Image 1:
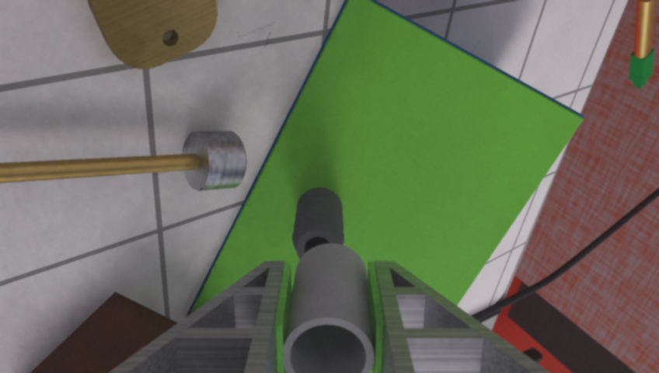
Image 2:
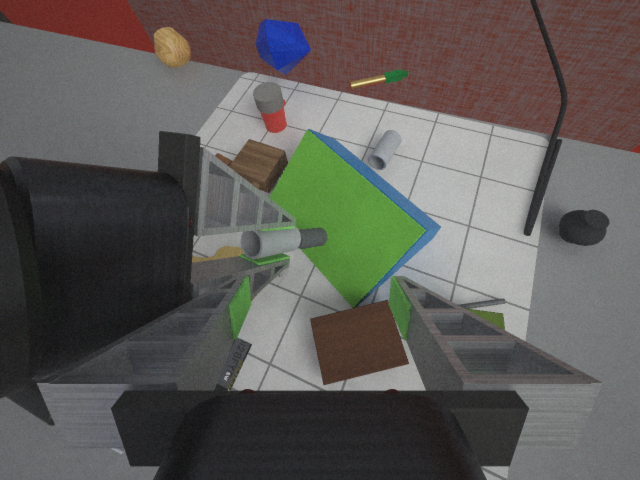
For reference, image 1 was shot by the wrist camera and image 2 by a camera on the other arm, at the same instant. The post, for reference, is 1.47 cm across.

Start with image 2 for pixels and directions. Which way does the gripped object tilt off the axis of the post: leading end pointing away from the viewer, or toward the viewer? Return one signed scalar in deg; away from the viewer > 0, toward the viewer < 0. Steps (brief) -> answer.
If it were straight, the gripped object would be seen about 41° from end-on
It's seen about 41° from end-on
Its back end leans 41 - 41 = 0°
Final answer: 0

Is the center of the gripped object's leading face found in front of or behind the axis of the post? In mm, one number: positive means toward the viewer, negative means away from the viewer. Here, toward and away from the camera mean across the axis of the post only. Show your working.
Image 2: leading end at (290, 237), post at (296, 240)
Image 1: leading end at (331, 275), post at (317, 249)
Let g be the gap along the axis, d the offset away from image 2's camera, and s the offset downward in image 2
s ≈ -2.4 mm
In image 2 it looks 3.6 mm out along the axis: 0.64 g + 0.77 d + 0.01 s = 3.6
In image 1 it looks 6.5 mm out along the axis: 0.43 g - 0.82 d + 0.37 s = 6.5
Solving: g = 10.1 mm, d = -3.7 mm
Final answer: +3.7
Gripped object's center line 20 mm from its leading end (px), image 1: (329, 318)
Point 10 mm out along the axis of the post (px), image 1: (317, 266)
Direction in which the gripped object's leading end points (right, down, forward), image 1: [0.02, -0.33, 0.94]
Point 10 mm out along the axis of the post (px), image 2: (287, 241)
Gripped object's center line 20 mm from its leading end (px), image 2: (269, 240)
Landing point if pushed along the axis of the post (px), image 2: (299, 236)
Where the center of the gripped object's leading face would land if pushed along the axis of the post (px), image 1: (331, 257)
